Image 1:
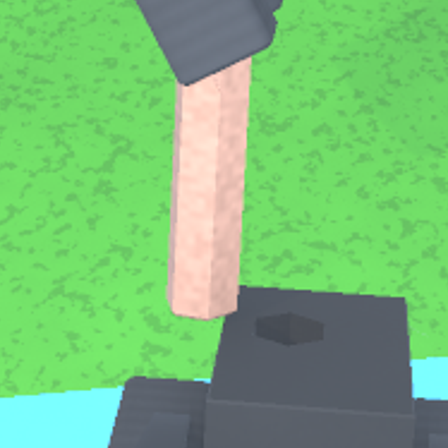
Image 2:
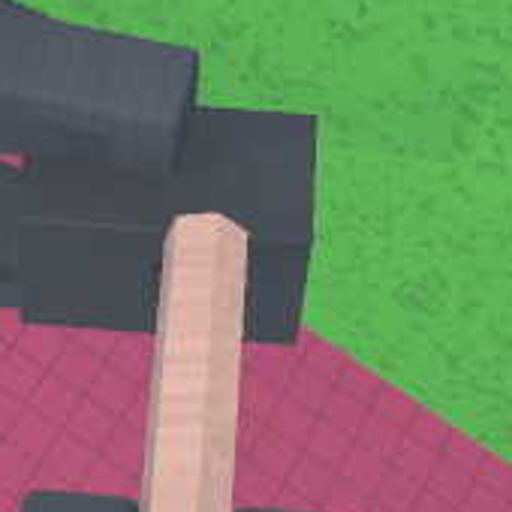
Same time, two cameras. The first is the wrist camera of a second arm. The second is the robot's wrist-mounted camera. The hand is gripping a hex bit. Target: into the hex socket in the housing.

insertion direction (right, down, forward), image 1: [-0.06, 0.98, 0.21]
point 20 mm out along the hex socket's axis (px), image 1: (300, 159)
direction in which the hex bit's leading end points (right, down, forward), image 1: [-0.06, 0.98, 0.21]
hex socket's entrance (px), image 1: (289, 328)
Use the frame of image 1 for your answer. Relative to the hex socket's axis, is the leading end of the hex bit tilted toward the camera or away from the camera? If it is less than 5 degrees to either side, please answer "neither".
neither
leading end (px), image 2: (206, 231)
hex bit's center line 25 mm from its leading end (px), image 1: (212, 95)
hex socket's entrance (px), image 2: (193, 272)
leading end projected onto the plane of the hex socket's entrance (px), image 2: (207, 220)
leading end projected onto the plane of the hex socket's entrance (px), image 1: (200, 318)
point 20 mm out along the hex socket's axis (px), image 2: (178, 450)
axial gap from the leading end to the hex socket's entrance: 1.3 mm
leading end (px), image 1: (201, 307)
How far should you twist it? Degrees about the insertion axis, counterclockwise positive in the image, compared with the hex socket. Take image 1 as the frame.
-16
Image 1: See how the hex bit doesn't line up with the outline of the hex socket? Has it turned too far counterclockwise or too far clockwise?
counterclockwise
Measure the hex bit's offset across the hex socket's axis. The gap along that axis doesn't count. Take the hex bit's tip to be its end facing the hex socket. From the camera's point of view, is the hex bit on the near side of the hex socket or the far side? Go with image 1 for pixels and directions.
The far side.
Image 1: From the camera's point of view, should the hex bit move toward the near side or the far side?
Toward the near side.
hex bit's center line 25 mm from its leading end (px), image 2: (188, 464)
